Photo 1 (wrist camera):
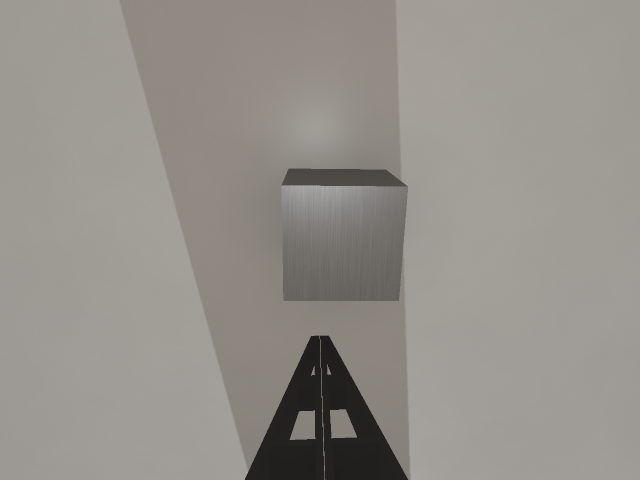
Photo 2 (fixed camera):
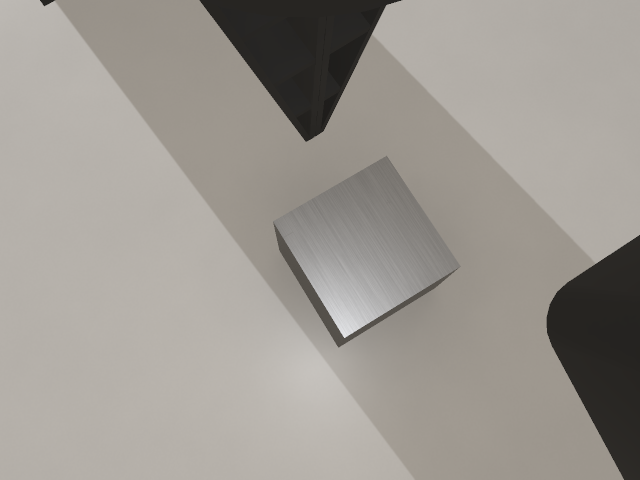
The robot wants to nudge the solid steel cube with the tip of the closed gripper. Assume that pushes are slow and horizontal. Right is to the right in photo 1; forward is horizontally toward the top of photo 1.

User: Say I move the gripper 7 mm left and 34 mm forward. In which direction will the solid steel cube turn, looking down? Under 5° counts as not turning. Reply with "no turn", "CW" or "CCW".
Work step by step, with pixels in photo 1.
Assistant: The push goes from (320, 346) to (301, 268).
In photo 1, it goes mostly up.
The center of mass is at (339, 229). Projected to the push's height, it's at (340, 236).
The push's line passes left of the center of mass.
Pushing up, left of the center of mass, turns it clockwise.
Answer: CW

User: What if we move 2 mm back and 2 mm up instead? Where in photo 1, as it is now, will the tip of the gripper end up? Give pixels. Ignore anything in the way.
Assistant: (320, 353)

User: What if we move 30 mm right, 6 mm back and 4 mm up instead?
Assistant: (395, 364)

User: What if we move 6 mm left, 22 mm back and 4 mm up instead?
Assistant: (305, 399)
